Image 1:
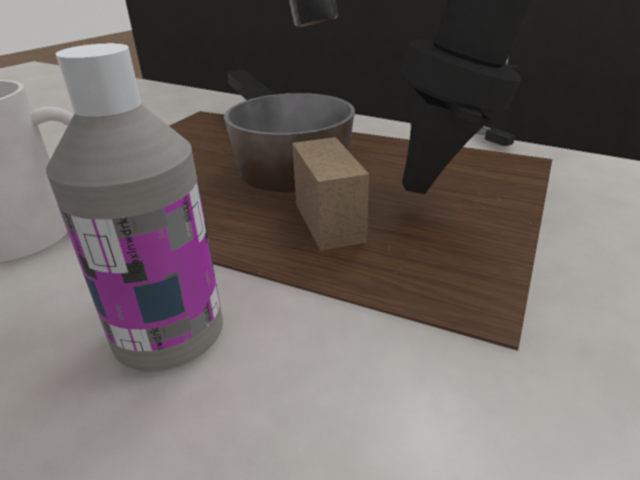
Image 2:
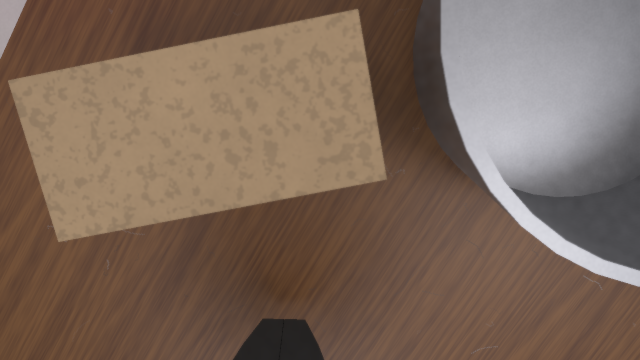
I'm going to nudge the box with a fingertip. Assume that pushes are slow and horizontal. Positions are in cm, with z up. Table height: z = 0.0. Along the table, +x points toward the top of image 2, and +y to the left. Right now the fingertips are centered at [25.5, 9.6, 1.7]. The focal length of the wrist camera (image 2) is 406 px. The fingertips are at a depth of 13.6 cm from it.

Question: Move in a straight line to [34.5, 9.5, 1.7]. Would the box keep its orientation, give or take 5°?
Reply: No.

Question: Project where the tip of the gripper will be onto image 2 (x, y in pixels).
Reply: [283, 57]

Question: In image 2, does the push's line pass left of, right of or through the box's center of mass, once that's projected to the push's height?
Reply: Right of it

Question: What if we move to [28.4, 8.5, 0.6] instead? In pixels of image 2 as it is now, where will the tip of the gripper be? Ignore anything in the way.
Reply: [318, 242]

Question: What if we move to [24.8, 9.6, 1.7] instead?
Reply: [285, 355]
